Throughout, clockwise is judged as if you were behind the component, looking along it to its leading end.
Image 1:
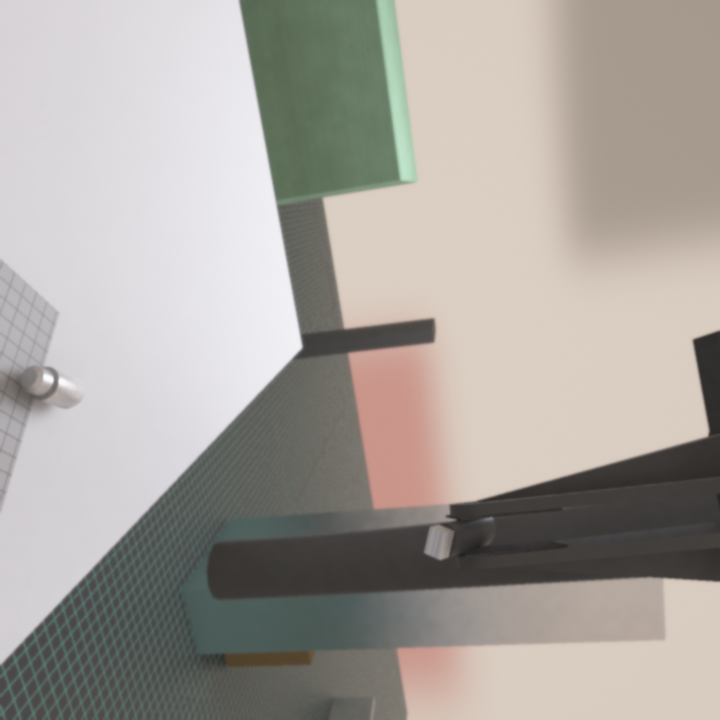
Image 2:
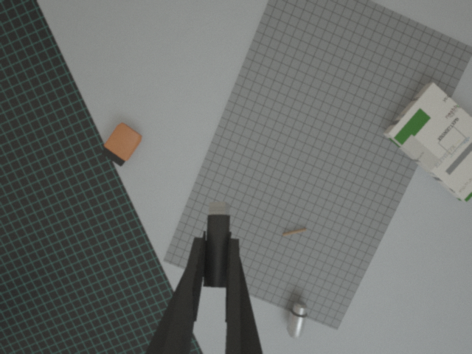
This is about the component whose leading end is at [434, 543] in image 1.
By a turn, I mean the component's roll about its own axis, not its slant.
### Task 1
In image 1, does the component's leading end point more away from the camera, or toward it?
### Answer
Toward
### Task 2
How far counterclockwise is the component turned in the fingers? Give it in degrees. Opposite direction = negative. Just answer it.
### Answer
21
